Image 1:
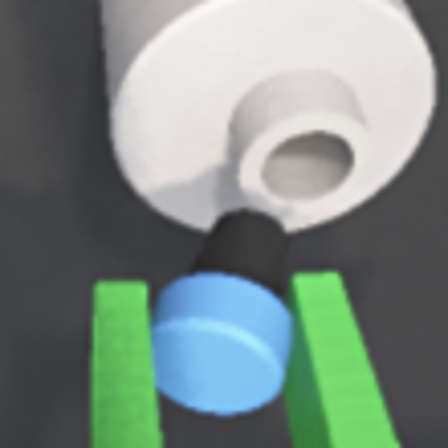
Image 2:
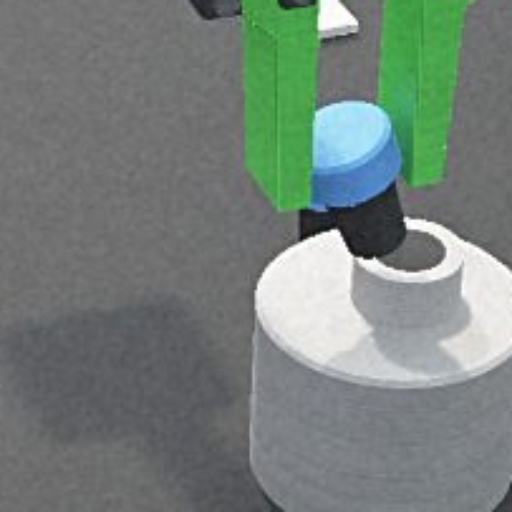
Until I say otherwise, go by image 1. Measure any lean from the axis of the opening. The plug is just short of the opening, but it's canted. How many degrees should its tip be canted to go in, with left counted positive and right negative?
+19°
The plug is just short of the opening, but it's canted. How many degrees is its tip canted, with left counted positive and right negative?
-19°
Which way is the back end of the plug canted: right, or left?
It's canted left.
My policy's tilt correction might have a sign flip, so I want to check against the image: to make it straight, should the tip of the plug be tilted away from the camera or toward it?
The tip should be tilted toward the camera.
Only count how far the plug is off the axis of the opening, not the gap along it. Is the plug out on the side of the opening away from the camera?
Yes
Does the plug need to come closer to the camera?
Yes.
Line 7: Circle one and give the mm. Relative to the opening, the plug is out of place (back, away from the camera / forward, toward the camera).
Back, away from the camera, 2.6 mm
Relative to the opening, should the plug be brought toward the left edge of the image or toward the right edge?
It should be brought toward the right edge.
